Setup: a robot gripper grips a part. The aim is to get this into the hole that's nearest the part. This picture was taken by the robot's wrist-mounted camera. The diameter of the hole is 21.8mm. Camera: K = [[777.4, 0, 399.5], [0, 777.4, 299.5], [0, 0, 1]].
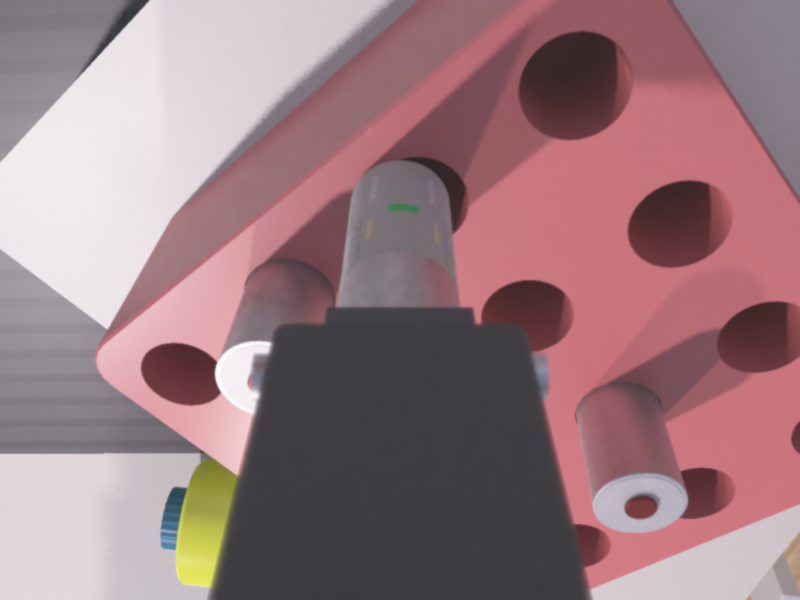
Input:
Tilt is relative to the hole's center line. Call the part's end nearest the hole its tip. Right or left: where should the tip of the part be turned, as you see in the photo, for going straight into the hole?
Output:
right
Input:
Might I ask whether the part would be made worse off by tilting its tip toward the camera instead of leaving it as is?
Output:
No
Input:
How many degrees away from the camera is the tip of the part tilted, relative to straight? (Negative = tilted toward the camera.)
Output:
3°
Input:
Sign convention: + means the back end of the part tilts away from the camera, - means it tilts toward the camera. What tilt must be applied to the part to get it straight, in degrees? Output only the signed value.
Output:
+3
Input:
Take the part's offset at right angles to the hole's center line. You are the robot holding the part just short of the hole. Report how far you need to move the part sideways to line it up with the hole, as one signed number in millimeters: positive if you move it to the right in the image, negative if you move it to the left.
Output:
+3.8 mm
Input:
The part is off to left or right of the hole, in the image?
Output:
Left
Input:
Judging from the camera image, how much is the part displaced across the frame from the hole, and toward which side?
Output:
3.8 mm toward the left
